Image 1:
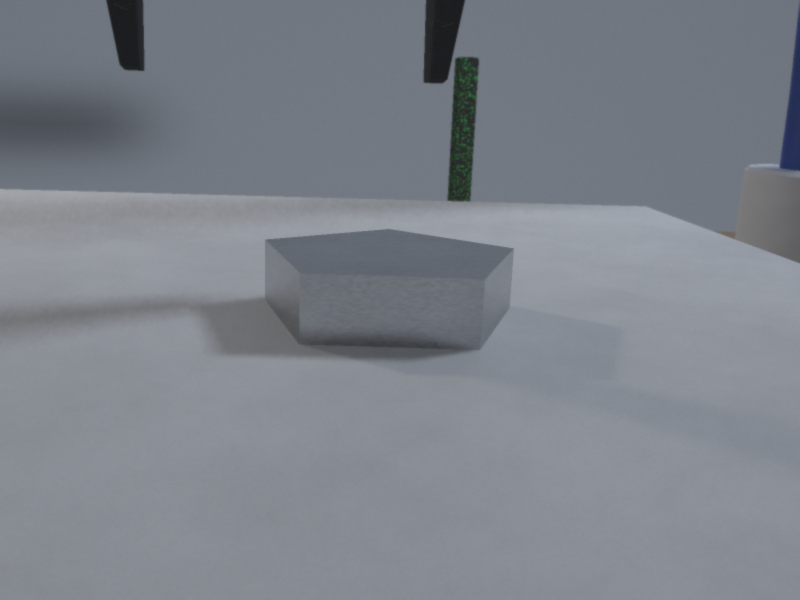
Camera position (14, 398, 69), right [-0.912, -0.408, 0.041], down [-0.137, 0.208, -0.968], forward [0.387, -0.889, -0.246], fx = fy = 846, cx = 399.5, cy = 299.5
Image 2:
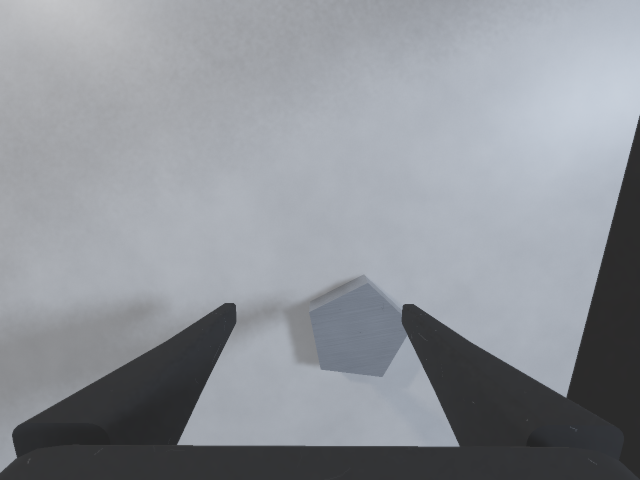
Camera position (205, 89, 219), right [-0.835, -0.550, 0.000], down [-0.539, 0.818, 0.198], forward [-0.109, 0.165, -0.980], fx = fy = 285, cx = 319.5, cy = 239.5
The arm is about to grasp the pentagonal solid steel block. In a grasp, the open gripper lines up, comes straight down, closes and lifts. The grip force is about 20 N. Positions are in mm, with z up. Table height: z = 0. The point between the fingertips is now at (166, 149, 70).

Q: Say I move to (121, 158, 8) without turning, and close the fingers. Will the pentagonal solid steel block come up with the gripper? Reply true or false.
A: true

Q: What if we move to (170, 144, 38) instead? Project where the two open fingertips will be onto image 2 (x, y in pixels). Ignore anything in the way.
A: (248, 282) and (388, 283)

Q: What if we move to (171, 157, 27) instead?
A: (241, 290) and (371, 290)

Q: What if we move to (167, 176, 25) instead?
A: (233, 312) and (361, 313)
